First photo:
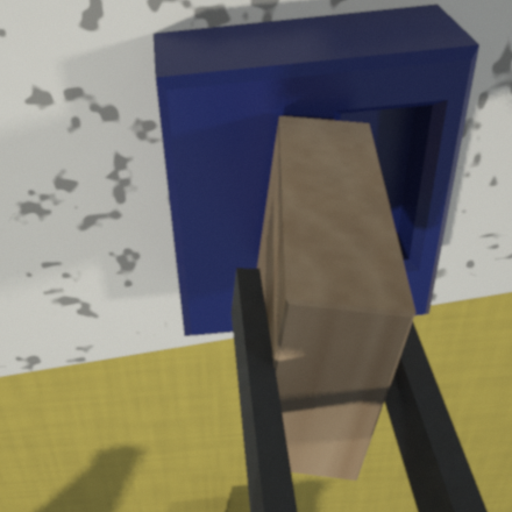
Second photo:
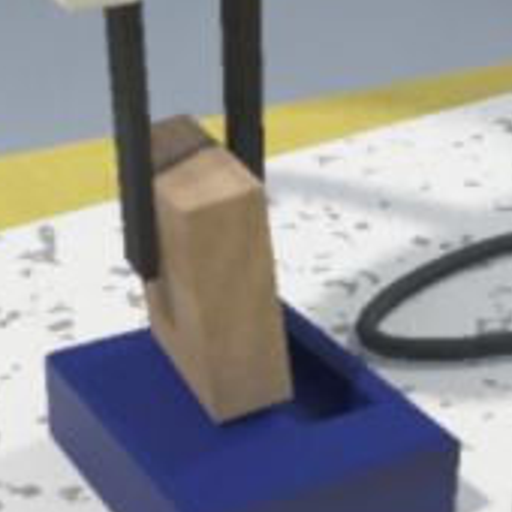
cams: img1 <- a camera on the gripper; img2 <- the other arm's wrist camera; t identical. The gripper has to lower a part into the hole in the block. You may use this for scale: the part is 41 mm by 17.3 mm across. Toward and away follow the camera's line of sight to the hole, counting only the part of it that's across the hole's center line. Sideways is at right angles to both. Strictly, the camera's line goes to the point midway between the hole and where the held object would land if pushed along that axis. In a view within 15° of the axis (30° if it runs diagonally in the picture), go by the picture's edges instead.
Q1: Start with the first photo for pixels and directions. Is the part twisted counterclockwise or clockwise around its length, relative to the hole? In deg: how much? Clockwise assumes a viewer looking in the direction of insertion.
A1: Clockwise, 7°
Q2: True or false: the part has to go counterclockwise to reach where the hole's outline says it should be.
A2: True.
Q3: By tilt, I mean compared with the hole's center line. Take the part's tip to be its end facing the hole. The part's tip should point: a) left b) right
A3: a
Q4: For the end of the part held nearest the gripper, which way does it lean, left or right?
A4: left
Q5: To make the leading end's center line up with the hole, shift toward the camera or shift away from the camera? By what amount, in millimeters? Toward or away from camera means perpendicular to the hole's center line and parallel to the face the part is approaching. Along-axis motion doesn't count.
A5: Away, 9 mm
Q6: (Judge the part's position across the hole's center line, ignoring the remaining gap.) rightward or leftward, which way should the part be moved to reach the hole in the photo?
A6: rightward
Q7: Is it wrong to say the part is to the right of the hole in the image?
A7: Yes
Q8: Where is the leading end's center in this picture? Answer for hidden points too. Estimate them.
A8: [308, 201]
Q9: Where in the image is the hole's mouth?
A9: [380, 197]
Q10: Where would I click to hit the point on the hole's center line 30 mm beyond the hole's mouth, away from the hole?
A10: [429, 295]
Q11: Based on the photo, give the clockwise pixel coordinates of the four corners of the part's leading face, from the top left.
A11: [281, 117], [365, 124], [330, 273], [259, 265]
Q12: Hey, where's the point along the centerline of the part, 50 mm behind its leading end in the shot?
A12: [325, 398]
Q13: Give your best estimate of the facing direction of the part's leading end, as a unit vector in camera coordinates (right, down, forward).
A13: [0.12, -0.57, 0.81]
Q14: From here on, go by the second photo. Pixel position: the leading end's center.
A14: [218, 363]
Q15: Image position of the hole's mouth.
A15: [291, 364]
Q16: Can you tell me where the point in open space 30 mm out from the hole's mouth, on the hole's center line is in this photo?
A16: [295, 243]
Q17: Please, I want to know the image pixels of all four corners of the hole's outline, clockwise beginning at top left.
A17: [209, 333], [279, 315], [380, 398], [305, 420]
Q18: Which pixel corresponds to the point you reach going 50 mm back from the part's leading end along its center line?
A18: [184, 160]
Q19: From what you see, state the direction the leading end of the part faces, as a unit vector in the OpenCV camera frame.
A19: [0.16, 0.81, 0.56]
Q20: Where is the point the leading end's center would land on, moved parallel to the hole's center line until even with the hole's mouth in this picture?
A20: [218, 375]
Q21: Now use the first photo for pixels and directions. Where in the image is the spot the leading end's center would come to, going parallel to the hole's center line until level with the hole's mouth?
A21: [305, 192]
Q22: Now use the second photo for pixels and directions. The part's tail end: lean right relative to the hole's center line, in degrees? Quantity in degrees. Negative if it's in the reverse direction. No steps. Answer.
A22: -8
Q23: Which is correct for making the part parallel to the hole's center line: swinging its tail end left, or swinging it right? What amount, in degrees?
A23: Right, 8°
